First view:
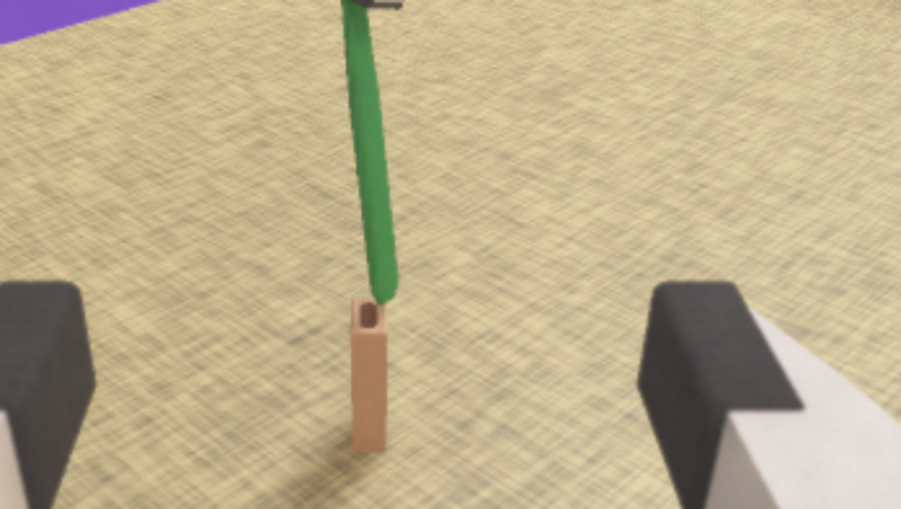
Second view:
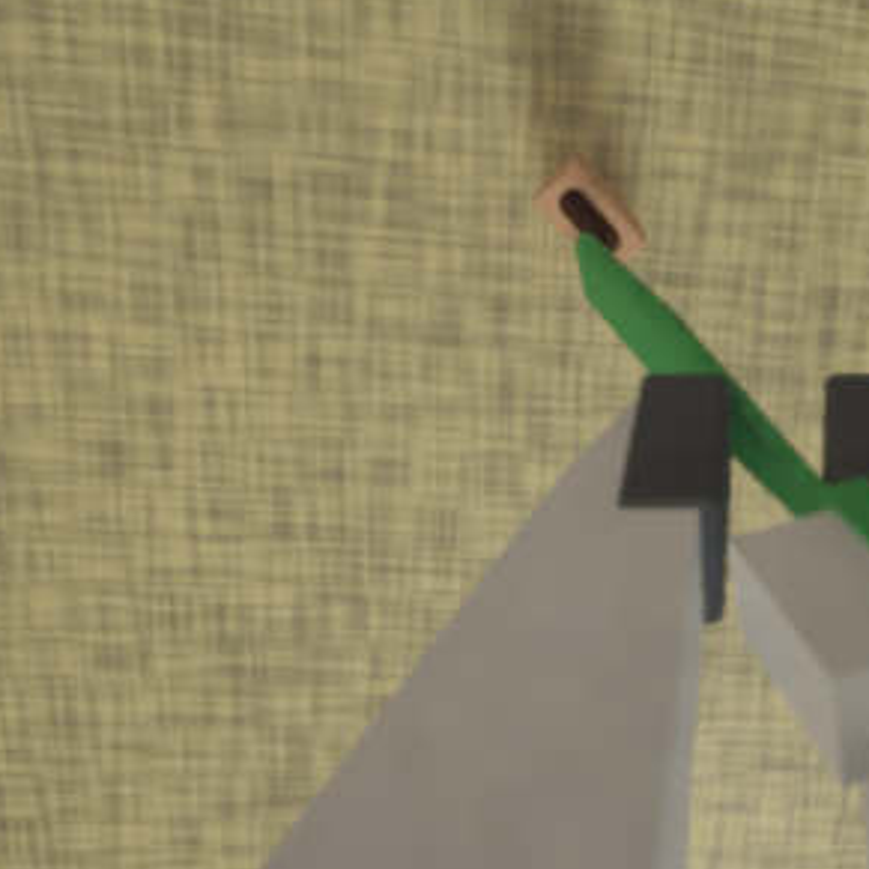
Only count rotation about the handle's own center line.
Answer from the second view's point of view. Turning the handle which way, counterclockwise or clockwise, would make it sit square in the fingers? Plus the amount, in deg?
7 degrees clockwise
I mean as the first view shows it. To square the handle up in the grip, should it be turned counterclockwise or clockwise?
Clockwise
